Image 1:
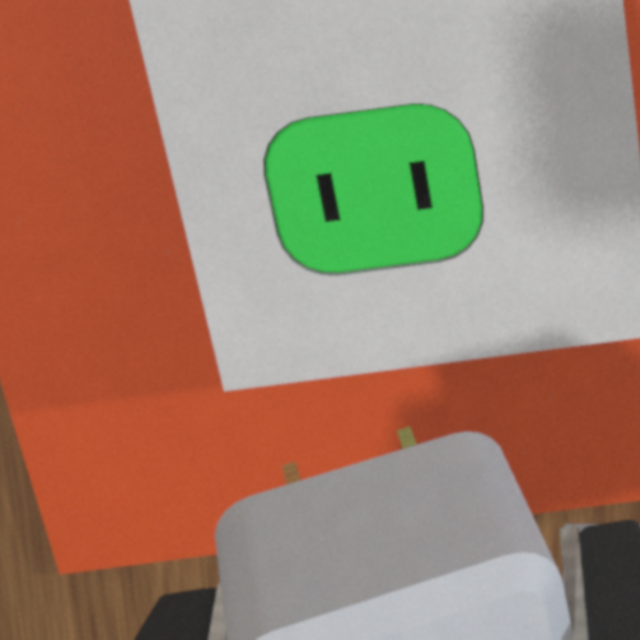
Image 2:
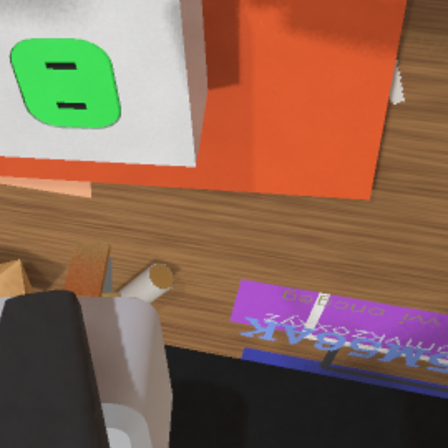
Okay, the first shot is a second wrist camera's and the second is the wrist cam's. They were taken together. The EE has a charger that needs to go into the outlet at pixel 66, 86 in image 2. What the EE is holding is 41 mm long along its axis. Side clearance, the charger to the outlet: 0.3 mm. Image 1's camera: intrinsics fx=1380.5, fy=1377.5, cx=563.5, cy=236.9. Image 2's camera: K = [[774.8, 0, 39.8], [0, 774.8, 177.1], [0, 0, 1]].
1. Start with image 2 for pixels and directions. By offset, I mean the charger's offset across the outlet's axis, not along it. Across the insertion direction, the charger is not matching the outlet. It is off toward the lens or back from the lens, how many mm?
Toward the lens, 4.3 mm.
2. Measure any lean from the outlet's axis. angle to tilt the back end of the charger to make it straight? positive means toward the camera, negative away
-15°
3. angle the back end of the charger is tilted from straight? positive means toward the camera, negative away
+15°
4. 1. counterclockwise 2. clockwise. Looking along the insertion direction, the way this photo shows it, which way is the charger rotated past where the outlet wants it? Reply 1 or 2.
1
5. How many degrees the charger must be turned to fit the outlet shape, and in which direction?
3° clockwise
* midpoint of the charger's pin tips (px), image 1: [352, 467]
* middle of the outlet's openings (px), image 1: [374, 191]
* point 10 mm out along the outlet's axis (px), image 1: [367, 217]
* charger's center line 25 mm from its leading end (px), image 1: [394, 611]
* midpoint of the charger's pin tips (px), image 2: [98, 269]
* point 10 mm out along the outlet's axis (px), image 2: [56, 120]
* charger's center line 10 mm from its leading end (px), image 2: [90, 310]
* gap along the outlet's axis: 45.1 mm
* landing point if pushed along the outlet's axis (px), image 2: [139, 91]
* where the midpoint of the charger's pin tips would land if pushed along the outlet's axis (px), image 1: [386, 301]
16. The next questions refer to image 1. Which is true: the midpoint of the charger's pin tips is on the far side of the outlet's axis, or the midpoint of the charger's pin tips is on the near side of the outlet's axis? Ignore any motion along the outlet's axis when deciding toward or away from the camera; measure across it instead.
far side
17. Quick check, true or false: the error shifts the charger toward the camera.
False
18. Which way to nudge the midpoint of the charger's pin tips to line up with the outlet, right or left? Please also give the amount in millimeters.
left, 5.1 mm
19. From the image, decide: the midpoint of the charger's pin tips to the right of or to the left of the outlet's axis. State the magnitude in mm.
right, 5.1 mm
